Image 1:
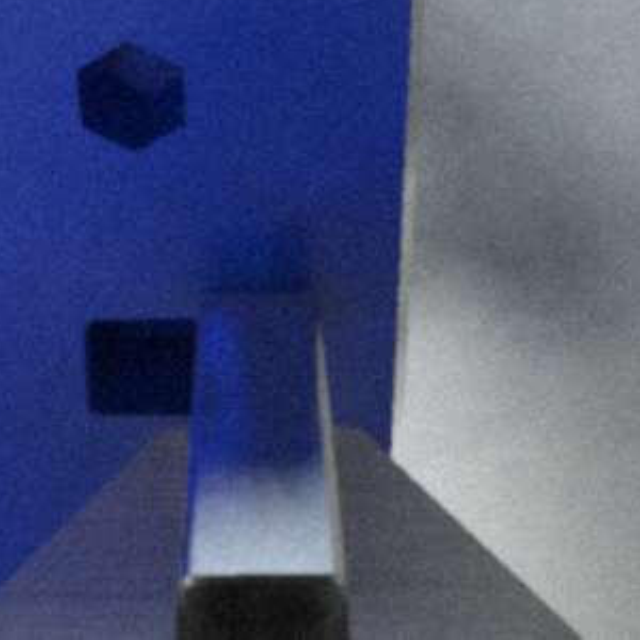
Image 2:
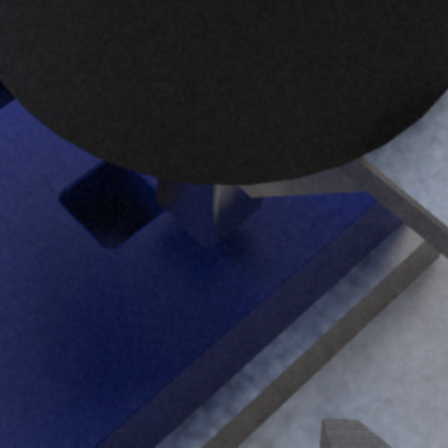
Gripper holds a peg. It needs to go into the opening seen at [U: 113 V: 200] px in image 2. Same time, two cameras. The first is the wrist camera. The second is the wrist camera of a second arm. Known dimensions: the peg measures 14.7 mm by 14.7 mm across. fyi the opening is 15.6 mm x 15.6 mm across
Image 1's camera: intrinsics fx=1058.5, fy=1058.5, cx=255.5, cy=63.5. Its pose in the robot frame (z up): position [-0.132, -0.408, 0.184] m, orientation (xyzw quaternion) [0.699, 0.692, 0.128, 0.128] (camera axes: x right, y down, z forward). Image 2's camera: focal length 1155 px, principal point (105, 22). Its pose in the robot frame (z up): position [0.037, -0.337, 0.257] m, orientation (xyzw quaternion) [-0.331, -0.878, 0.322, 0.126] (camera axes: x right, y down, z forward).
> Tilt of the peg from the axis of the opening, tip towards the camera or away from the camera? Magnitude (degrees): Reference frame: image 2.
away, 2°
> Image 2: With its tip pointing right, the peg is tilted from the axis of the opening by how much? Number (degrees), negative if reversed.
1
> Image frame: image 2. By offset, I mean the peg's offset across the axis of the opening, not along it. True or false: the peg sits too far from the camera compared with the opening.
False
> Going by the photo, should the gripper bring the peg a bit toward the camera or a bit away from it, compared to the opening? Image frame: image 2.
A bit away from the camera, 3 mm.
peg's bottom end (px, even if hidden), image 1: (259, 341)
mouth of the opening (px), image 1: (146, 370)
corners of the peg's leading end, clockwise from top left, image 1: (203, 295), (314, 294), (313, 384), (206, 385)
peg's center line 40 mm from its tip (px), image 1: (263, 619)
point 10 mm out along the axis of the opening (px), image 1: (138, 420)
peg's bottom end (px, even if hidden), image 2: (208, 202)
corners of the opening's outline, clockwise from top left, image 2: (56, 196), (116, 152), (171, 203), (110, 251)
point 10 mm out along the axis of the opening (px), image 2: (114, 171)
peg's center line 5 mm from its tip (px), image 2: (210, 188)
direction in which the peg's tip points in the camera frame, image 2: [0.01, 0.63, 0.78]
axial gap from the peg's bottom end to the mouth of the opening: 7 mm
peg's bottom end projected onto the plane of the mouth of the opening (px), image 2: (205, 222)
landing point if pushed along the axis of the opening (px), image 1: (259, 307)
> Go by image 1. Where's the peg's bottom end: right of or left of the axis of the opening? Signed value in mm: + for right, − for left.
14
